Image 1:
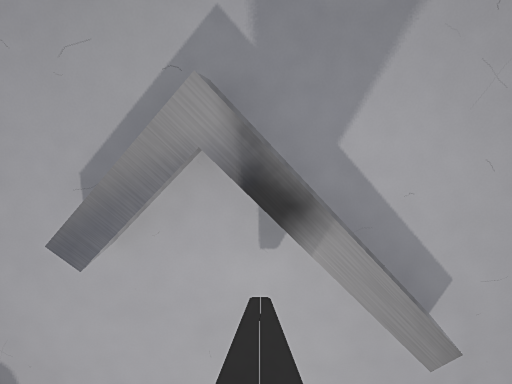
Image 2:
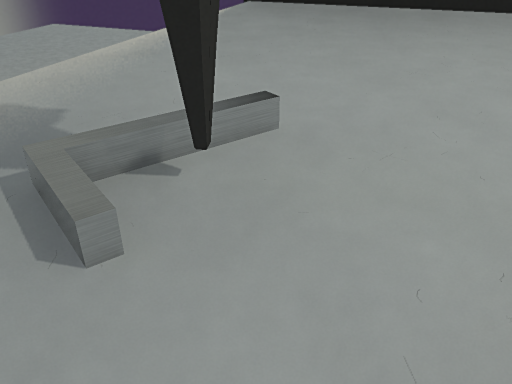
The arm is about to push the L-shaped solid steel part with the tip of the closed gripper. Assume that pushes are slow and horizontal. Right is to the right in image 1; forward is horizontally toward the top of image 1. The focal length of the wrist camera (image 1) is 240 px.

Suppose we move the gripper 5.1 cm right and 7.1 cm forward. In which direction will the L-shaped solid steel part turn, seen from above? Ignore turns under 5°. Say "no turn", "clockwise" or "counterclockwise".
counterclockwise

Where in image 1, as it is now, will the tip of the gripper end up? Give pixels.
[404, 145]

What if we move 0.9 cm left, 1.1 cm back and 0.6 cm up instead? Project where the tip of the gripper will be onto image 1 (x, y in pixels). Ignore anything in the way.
[239, 331]
